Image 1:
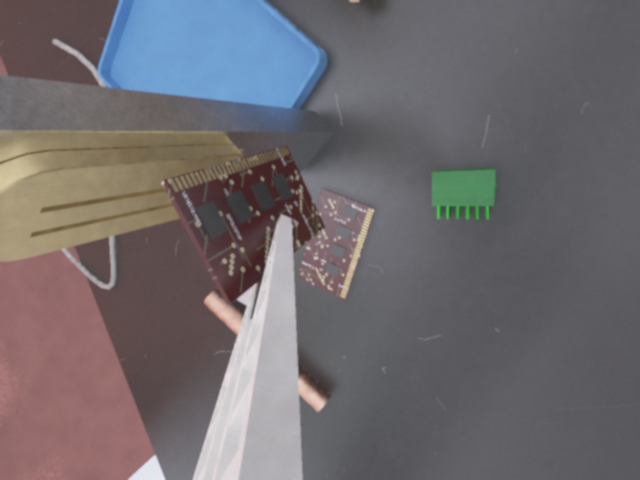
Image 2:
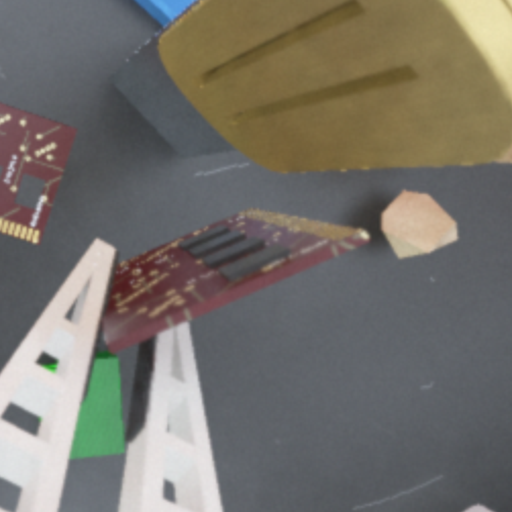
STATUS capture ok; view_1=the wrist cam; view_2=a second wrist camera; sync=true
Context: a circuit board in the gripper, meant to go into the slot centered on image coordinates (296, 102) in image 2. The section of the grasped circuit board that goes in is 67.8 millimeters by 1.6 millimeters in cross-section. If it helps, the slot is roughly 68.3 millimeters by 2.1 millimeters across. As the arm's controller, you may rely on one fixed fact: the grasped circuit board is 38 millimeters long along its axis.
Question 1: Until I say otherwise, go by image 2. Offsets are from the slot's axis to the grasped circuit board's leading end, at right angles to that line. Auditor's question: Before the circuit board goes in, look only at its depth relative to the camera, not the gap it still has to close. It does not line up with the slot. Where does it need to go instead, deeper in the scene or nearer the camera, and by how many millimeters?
Nearer the camera, 24 mm
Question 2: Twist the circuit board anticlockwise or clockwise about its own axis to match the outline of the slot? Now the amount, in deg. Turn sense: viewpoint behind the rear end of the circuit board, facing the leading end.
Clockwise, 2 degrees
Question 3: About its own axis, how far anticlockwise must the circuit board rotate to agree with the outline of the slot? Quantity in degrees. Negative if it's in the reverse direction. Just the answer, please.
-2
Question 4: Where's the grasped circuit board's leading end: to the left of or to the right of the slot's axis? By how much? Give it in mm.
Right, 14 mm
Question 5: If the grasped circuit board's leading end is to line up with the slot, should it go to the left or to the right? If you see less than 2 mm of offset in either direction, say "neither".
Left
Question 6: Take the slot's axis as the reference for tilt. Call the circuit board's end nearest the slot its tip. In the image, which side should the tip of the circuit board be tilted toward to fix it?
Left
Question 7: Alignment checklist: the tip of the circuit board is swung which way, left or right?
right
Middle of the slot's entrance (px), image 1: (154, 191)
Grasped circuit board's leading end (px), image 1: (237, 159)
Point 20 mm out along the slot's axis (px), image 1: (193, 238)
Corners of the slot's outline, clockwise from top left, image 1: (45, 207), (224, 178), (221, 182), (43, 212)
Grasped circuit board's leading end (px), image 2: (297, 220)
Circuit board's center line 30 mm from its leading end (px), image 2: (141, 287)
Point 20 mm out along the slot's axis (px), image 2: (203, 194)
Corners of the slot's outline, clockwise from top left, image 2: (225, 116), (405, 65), (416, 79), (232, 124)
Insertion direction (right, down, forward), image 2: [0.69, -0.71, 0.13]
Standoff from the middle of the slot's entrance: 7 mm
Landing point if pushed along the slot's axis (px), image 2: (322, 194)
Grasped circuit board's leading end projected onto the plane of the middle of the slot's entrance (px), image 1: (225, 145)
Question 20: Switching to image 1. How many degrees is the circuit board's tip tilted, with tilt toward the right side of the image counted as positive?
13°
